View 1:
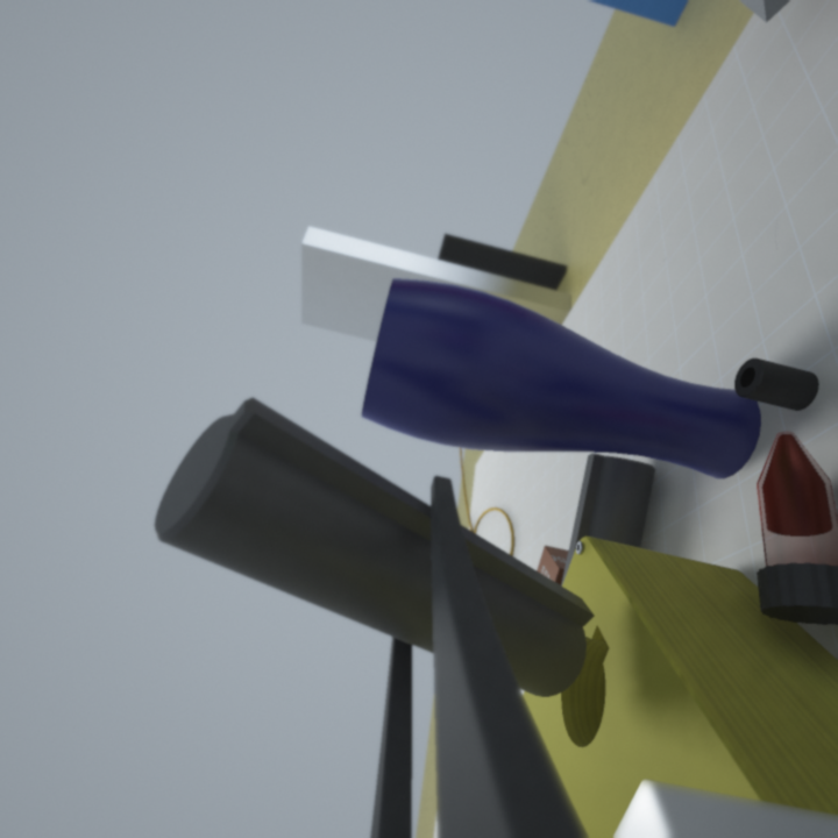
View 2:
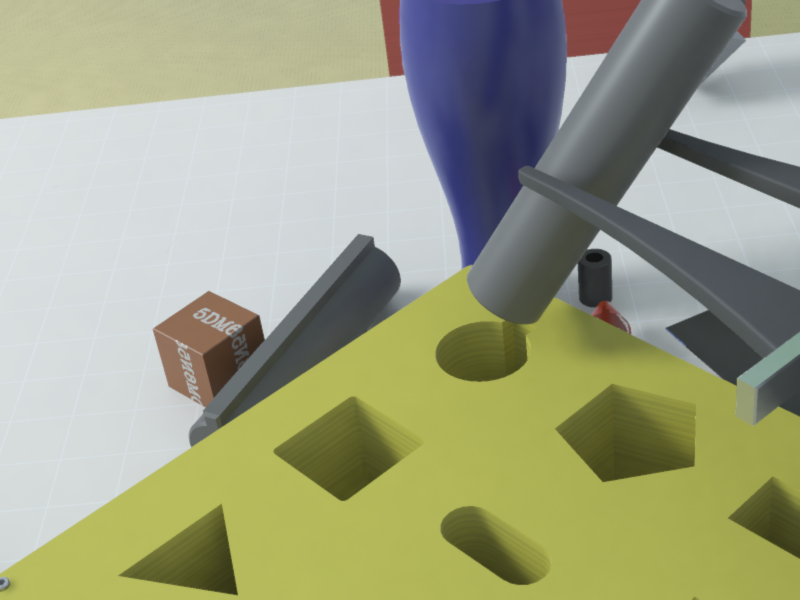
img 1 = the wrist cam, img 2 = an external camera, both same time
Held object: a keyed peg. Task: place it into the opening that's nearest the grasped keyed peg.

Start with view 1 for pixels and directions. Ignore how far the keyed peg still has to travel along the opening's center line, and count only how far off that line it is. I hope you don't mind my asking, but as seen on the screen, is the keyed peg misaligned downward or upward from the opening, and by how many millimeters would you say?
Upward, 9.8 mm

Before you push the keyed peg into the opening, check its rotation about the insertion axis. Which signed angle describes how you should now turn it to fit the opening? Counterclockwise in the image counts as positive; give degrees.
+3°

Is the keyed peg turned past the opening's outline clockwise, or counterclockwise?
clockwise

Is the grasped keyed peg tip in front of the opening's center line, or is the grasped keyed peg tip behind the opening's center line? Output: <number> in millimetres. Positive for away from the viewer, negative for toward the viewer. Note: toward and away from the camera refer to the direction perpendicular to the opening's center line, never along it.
-6.3

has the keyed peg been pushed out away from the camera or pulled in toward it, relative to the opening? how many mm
pulled in toward the camera, 6.3 mm

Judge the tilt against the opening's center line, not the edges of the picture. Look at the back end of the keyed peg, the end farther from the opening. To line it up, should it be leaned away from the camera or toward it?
Away

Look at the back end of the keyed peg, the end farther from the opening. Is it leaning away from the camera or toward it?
Toward it
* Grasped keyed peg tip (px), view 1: [548, 648]
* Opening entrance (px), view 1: [581, 689]
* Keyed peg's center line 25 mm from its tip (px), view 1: [497, 623]
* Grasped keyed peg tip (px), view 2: [502, 298]
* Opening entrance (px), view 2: [483, 350]
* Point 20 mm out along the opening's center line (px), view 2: [478, 302]
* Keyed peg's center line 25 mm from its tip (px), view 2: [540, 240]
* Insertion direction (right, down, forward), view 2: [0.11, 0.80, 0.59]
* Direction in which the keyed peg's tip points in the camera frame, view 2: [-0.45, 0.74, 0.49]
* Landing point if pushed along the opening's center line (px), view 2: [505, 332]
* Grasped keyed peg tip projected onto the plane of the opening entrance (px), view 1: [592, 658]
